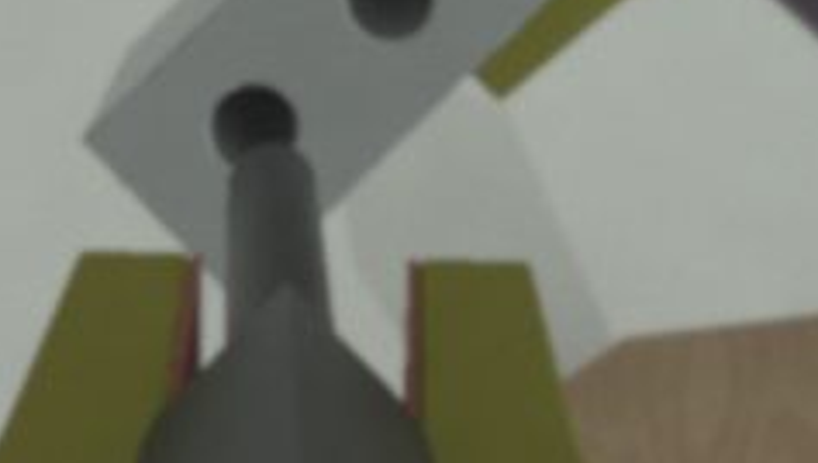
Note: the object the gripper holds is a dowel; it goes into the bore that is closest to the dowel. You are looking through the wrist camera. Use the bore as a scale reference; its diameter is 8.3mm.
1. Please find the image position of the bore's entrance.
(253, 129)

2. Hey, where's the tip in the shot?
(272, 185)

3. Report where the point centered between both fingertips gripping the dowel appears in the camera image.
(304, 315)

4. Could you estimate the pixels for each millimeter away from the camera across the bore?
10.8

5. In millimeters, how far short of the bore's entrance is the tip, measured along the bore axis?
11.9 mm

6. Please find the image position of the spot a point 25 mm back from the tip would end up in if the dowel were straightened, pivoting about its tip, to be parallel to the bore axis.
(249, 300)

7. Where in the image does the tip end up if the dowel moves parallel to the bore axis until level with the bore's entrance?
(280, 142)

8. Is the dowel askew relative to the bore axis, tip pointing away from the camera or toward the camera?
Away

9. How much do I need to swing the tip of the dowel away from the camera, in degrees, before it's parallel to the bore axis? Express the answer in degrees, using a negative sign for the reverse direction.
-2

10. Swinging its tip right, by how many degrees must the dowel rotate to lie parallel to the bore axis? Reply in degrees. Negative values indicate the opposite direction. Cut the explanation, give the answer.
4

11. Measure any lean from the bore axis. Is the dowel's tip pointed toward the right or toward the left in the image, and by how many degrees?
Toward the left, 4°
